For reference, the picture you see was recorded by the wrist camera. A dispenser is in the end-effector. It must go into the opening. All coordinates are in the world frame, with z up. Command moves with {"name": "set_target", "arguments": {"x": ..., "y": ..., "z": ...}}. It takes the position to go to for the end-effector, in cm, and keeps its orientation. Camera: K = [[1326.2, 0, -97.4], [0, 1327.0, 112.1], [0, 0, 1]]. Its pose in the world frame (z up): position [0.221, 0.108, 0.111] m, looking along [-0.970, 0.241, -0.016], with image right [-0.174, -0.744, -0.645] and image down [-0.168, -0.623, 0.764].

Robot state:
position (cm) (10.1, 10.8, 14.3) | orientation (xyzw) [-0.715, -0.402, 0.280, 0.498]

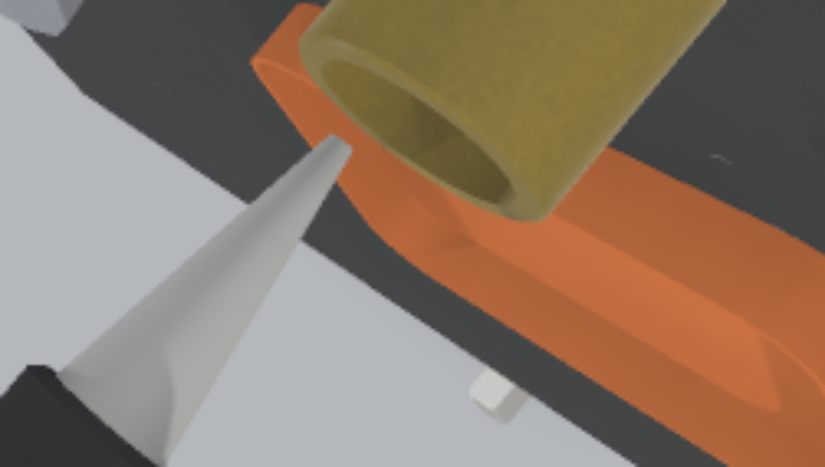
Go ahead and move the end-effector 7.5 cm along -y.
{"name": "set_target", "arguments": {"x": 10.1, "y": 3.3, "z": 14.3}}

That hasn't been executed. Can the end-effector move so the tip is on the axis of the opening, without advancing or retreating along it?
{"name": "set_target", "arguments": {"x": 11.0, "y": 10.5, "z": 14.3}}
